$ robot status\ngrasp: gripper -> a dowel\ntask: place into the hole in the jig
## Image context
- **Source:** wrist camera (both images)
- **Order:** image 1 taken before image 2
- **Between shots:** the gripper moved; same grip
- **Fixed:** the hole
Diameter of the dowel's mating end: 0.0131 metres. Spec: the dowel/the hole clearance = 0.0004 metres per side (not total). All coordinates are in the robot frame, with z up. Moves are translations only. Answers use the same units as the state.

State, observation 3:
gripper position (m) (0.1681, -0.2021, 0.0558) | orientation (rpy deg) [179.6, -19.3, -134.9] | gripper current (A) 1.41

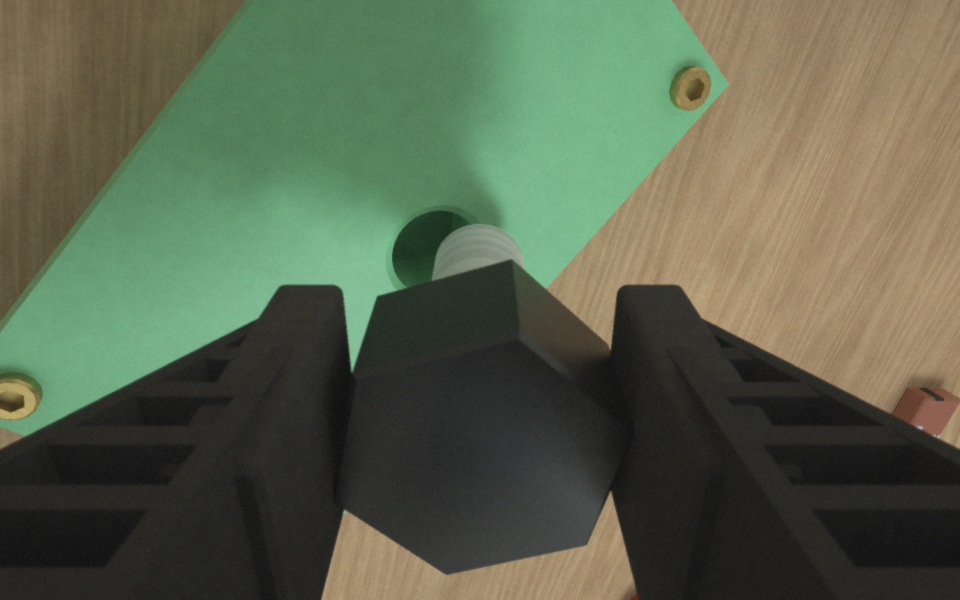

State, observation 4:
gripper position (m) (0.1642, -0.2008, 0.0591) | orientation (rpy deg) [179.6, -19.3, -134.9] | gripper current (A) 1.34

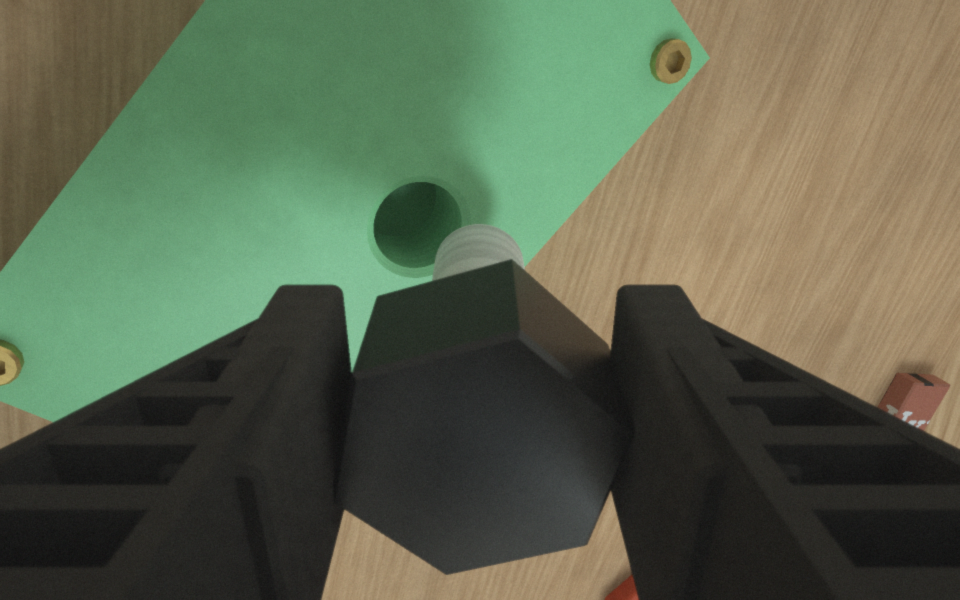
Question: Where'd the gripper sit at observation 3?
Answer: (0.1681, -0.2021, 0.0558)
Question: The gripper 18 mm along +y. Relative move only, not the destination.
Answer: (0.0000, 0.0180, 0.0000)
